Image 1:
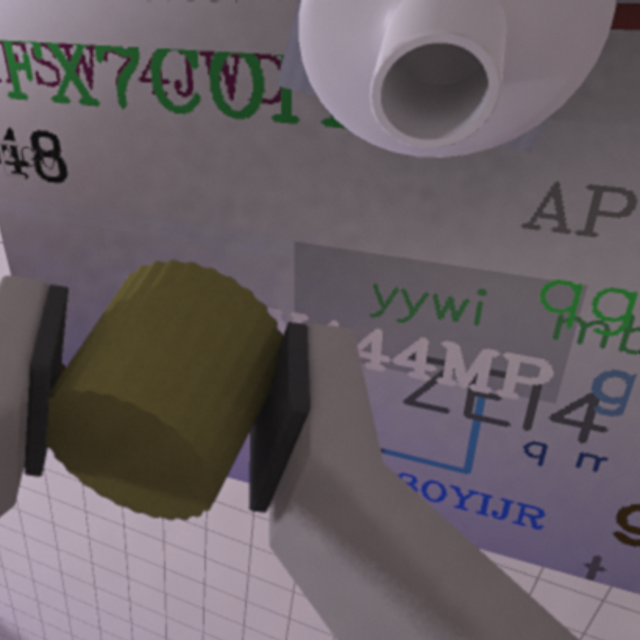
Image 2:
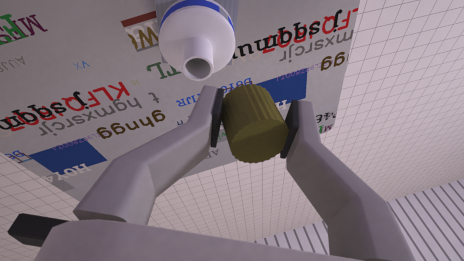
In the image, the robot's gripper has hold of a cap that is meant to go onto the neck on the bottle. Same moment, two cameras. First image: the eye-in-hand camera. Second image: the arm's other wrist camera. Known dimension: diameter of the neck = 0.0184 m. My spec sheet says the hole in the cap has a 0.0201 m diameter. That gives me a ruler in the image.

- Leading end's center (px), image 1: [199, 330]
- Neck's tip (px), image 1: [433, 93]
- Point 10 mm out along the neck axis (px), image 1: [427, 126]
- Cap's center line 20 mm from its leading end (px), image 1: [133, 442]
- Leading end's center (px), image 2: [245, 106]
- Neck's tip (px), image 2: [197, 69]
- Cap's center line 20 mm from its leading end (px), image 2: [258, 138]
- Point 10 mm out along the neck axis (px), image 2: [197, 80]
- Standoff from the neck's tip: 47.0 mm
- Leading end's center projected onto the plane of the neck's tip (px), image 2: [235, 46]
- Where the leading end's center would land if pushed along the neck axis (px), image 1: [271, 149]

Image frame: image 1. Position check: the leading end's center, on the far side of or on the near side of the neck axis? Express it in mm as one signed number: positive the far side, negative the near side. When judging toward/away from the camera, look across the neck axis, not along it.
15.1

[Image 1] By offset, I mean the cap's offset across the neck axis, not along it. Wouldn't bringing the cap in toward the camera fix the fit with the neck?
Yes

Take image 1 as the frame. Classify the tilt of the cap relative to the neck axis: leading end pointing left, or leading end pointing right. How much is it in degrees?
Right, 8 degrees

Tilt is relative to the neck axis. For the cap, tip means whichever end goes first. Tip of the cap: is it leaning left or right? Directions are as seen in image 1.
Right.

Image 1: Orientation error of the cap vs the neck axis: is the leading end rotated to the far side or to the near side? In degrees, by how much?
Near side, 7 degrees

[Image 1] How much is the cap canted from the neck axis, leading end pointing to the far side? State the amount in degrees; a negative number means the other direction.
-7

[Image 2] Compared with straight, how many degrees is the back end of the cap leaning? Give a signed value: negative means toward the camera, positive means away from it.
-6°

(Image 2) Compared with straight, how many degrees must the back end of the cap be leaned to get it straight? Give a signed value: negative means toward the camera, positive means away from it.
+6°
